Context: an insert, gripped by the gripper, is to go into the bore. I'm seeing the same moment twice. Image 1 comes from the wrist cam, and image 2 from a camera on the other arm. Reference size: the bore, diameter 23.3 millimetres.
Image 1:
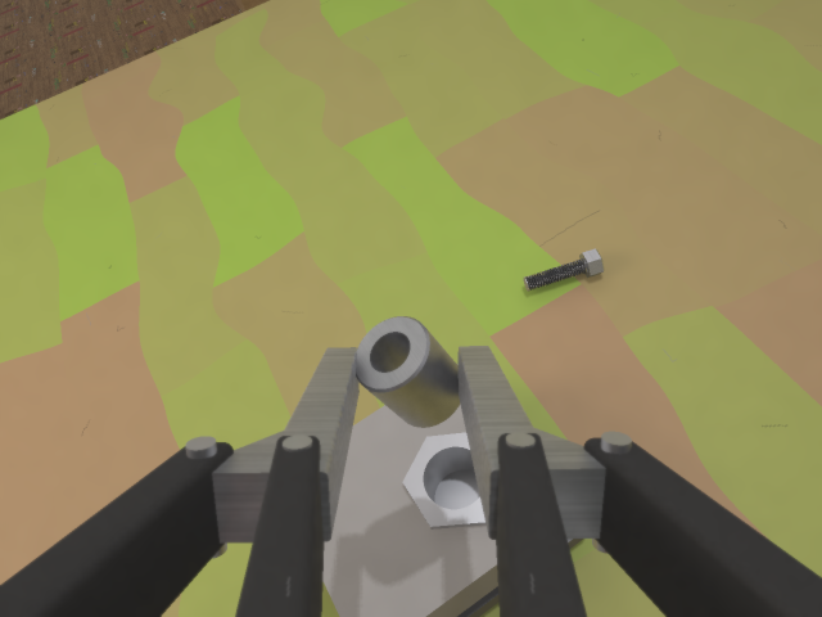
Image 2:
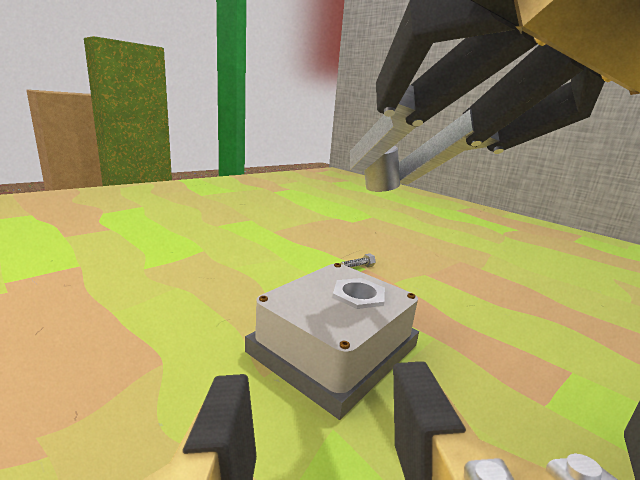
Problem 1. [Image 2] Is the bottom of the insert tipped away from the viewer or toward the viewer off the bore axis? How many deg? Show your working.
If it were straight, the insert would be seen about 79° from end-on
It's seen about 71° from end-on
Its top leans 79 - 71 = 8° toward the viewer, so its bottom points away from the viewer
Answer: Away, 8 deg
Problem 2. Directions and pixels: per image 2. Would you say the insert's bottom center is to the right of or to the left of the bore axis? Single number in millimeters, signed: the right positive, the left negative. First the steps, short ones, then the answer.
Bottom at (382, 185), bore at (359, 290)
Gap along the axis ≈ 72.5 mm
Pushed straight in, it lands at (367, 292)
Its miss has a component of 7.6 px to the right
Scale that way ≈ 1.5 px/mm
Offset = 7.6 / 1.5 = 5.1 mm
Answer: 5.1
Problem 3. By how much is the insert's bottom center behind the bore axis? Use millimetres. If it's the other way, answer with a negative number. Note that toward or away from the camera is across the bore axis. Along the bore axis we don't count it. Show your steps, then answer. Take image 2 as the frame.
Image 2: bottom at (382, 185), bore at (359, 290)
Image 1: bottom at (429, 391), bore at (454, 477)
Let g be the gap along the axis, d the offset away from image 2's camera, and s the offset to the right in image 2
s ≈ 5.1 mm
In image 2 it looks 63.6 mm out along the axis: 0.88 g + 0.47 d - 0.01 s = 63.6
In image 1 it looks 2.6 mm across the axis (right is positive): 0.75 d + 0.66 s = 2.6
Solving: g = 72.9 mm, d = -1.0 mm
Answer: -1.0
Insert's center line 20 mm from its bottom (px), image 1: (393, 355)
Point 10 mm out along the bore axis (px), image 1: (450, 467)
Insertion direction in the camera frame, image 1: [0.21, 0.58, 0.79]
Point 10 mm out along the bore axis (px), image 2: (361, 277)
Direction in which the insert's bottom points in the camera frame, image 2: [0.15, 0.89, 0.44]
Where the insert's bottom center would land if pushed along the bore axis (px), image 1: (465, 485)
